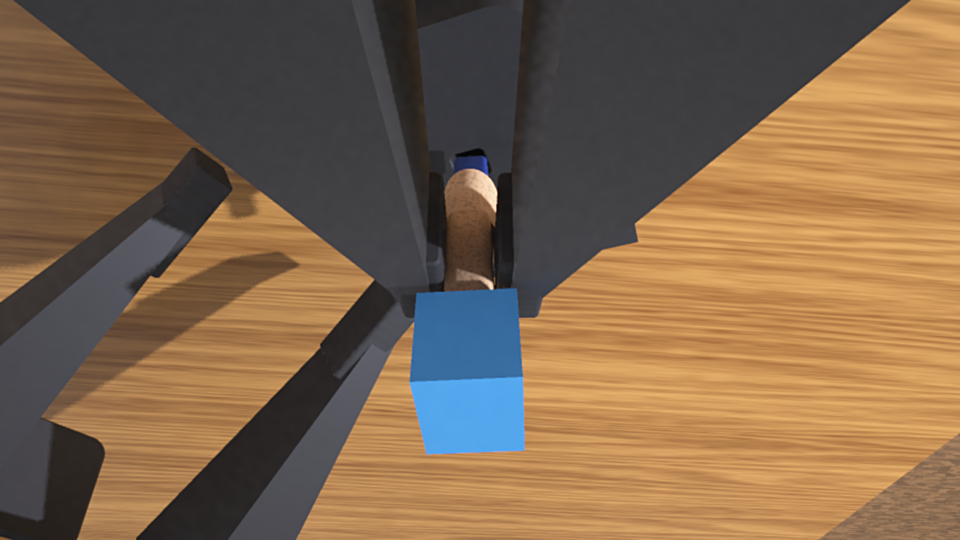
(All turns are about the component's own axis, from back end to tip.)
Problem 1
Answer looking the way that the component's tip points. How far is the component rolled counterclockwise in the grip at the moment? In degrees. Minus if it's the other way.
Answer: 4
